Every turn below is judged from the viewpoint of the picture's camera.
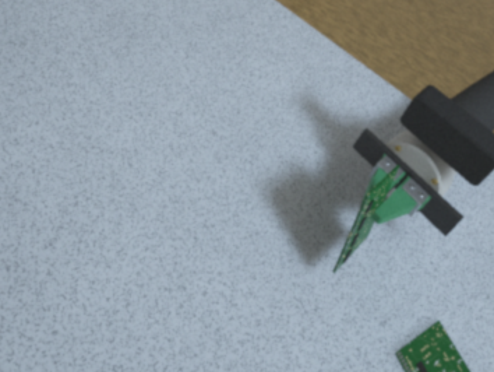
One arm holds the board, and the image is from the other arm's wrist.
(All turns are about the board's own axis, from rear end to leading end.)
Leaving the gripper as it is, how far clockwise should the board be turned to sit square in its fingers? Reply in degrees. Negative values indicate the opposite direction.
11
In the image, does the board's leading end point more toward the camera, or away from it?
toward
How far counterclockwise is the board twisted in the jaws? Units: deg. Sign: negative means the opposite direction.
11
